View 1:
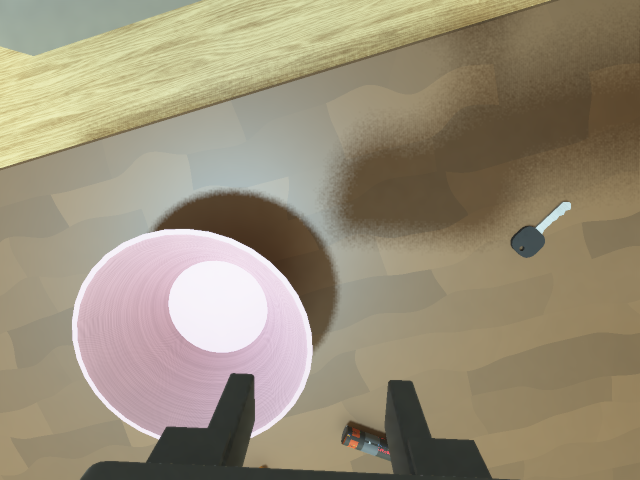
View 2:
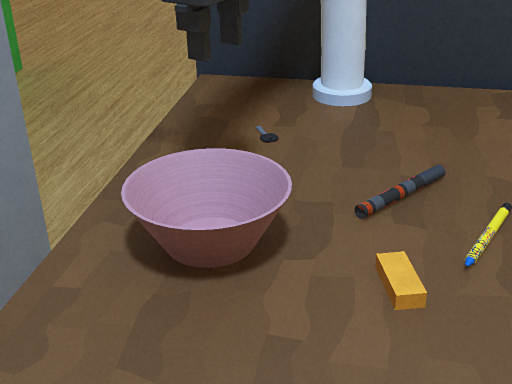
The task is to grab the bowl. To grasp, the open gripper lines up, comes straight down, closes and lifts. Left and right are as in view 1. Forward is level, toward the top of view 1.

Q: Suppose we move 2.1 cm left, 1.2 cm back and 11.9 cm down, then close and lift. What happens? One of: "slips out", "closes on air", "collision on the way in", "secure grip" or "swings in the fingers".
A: swings in the fingers

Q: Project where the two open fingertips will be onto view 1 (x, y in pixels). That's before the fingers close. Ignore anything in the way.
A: [257, 302] and [330, 305]

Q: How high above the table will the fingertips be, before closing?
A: 5.0 cm
